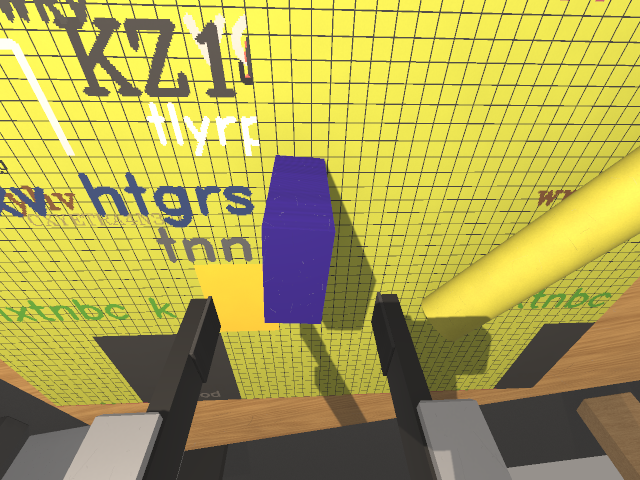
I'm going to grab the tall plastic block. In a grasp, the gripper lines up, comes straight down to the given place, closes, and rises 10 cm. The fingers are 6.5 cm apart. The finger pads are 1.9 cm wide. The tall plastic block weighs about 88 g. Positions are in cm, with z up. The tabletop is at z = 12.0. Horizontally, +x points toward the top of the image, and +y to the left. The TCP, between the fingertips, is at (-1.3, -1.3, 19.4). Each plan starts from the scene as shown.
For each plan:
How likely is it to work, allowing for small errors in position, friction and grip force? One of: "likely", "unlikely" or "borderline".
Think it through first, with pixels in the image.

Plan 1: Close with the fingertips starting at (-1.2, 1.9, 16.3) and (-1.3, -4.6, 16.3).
Open fingertips: (231, 261) and (361, 258)
Their height above the table: 4.3 cm
Way in: clear.
The fingers overlap it by 2.5 cm from their tips.
Width at the pads: 2.7 cm
Once gripped, the pads press on it head-on.
Weight: about 88 g
Center of mass: (296, 234), 0.9 cm horizontally from the middle of where it's gripped
The pads can hold that.
Answer: likely

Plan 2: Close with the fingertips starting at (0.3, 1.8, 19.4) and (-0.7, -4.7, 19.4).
Open fingertips: (212, 284) and (376, 296)
Their height above the table: 7.4 cm
Way in: clear.
Between the pads: nothing. They close 0.6 cm short of it.
Answer: unlikely

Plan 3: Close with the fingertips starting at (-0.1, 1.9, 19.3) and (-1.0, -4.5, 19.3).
Open fingertips: (211, 289) and (371, 299)
Their height above the table: 7.3 cm
Way in: clear.
Between the pads: nothing. They close 0.5 cm short of it.
Answer: unlikely
